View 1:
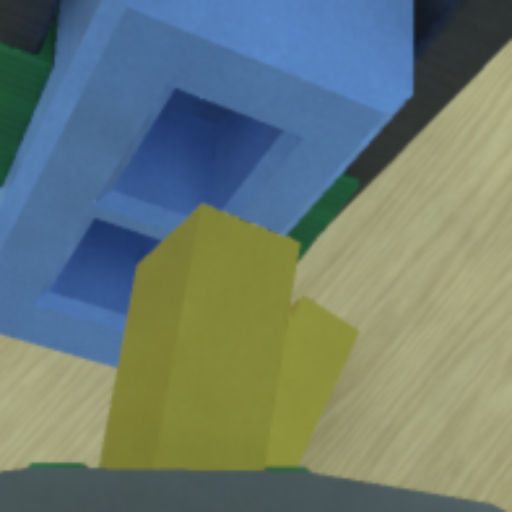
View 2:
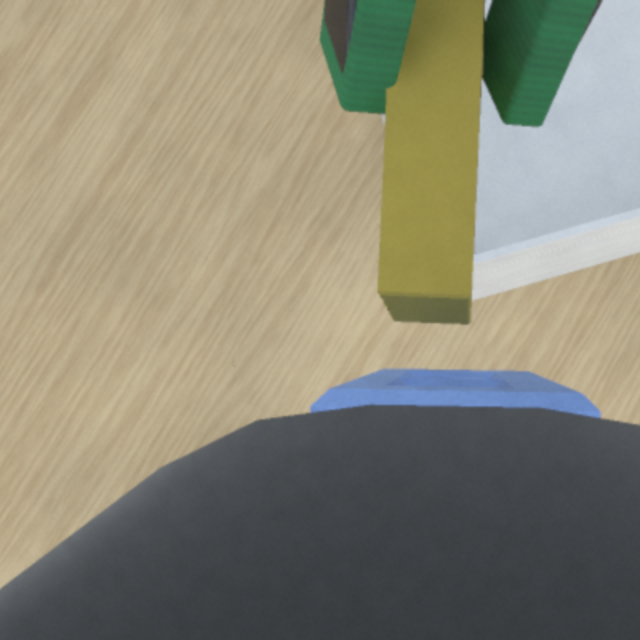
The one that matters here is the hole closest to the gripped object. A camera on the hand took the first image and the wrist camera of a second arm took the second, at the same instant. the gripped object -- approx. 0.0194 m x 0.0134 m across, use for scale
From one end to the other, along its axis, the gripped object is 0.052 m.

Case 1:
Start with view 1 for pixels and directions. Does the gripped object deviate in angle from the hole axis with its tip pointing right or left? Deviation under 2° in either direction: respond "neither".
right
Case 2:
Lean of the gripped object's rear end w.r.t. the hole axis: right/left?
left
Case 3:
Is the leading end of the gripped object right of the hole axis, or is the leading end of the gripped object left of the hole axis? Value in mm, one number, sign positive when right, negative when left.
3.6
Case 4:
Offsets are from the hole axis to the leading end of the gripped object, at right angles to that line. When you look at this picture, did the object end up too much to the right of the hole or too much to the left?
right
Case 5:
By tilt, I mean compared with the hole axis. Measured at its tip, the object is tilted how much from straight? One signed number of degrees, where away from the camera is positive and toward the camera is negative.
-9°
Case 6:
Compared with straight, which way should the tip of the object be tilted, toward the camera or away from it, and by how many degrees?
Away from the camera, 9°
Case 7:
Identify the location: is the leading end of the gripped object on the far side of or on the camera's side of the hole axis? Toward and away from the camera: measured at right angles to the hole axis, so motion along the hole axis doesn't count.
far side
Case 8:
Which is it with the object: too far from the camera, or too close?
Too far from the camera, 1.1 mm.
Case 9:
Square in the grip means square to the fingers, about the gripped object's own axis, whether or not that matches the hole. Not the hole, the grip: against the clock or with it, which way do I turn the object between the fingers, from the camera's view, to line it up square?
against
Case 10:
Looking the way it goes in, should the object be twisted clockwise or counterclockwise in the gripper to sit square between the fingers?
It should be twisted counterclockwise in the gripper.
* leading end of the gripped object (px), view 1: (215, 251)
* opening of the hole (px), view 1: (193, 173)
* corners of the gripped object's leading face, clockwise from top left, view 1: (141, 262), (203, 203), (295, 240), (225, 293)
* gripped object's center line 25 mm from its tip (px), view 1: (182, 439)
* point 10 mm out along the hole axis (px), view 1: (187, 238)
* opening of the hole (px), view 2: (450, 381)
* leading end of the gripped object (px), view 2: (428, 311)
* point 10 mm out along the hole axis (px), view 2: (451, 318)
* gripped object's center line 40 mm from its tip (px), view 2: (439, 56)
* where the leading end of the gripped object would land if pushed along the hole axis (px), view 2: (427, 381)
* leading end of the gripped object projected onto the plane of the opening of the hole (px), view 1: (220, 180)
